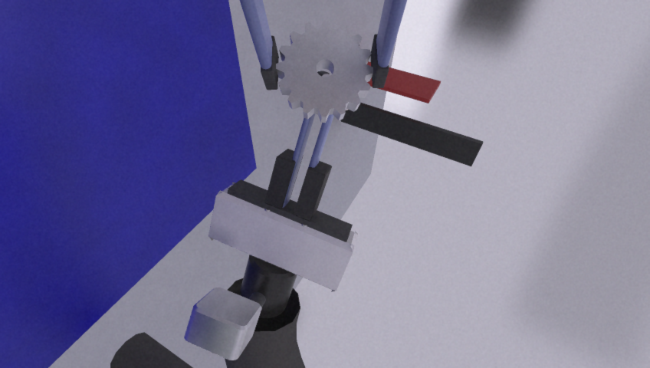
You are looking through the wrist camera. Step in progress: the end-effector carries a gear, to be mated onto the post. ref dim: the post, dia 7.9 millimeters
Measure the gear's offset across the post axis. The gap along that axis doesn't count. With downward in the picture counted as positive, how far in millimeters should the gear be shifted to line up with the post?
-9.7 mm
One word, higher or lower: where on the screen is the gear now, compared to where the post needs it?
lower
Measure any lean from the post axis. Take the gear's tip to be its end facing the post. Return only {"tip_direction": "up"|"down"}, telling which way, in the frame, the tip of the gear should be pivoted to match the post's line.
{"tip_direction": "up"}
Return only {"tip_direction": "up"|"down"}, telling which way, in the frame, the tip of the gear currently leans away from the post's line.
{"tip_direction": "down"}
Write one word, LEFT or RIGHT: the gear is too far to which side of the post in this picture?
RIGHT
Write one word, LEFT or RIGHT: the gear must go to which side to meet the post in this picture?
LEFT
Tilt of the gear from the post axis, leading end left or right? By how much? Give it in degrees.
Left, 11 degrees
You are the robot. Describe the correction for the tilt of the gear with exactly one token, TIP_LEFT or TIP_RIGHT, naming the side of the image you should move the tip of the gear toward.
TIP_RIGHT
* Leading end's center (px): (324, 77)
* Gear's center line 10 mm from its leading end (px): (325, 69)
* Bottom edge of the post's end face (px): (326, 85)
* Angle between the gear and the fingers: 14 degrees
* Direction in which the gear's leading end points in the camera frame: [-0.04, 0.04, 1.00]
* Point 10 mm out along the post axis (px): (324, 76)
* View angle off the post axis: 13 degrees
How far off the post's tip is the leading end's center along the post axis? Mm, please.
Unclear when looking along the axis: probably 44 to 68 mm. A side view would help.
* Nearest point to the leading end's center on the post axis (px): (308, 57)
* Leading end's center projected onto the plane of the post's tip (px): (337, 94)
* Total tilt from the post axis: 15 degrees
